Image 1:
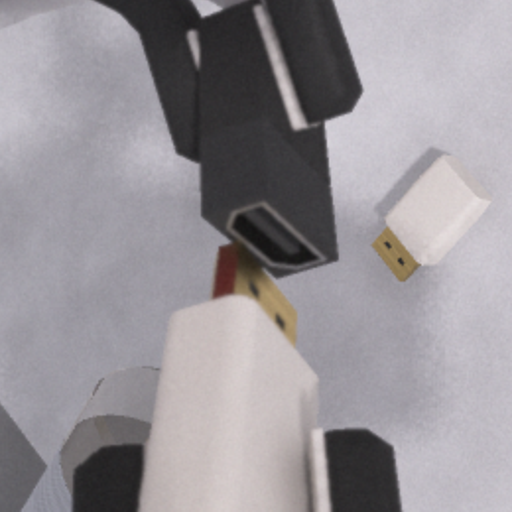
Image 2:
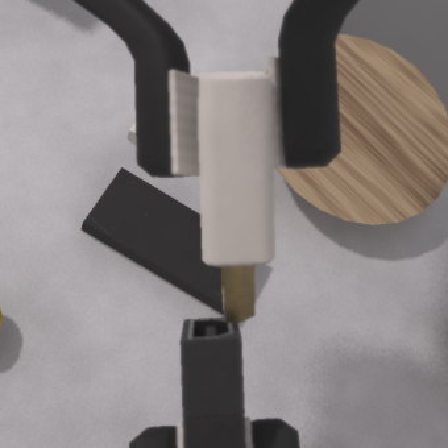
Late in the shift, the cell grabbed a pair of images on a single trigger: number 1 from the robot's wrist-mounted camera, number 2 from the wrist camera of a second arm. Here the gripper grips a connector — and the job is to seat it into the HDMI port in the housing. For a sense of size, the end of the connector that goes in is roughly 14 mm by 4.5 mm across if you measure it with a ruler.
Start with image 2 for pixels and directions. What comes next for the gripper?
Swing the connector's tail end 13 degrees farther from the camera, pivoting on its tip. Shift the connector 4.2 mm left and 2.8 mm closer to the camera. Then push it straight in.
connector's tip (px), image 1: (252,280)
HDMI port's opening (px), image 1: (272,239)
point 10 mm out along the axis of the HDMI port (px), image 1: (277,322)
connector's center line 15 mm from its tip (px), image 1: (241,397)
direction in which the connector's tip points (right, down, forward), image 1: [0.04, -0.62, 0.78]
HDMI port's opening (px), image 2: (210,327)
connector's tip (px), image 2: (238,304)
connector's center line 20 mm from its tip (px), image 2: (235,175)
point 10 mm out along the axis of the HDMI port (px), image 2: (208,259)
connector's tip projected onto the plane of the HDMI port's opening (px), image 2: (238,322)
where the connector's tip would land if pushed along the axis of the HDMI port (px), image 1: (251,259)
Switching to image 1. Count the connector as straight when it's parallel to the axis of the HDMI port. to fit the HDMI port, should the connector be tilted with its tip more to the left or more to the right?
left
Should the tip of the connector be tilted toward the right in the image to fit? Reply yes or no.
no
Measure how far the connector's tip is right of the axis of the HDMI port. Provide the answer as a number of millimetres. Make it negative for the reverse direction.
-2.6
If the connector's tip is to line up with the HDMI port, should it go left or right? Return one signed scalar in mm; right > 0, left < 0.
2.6
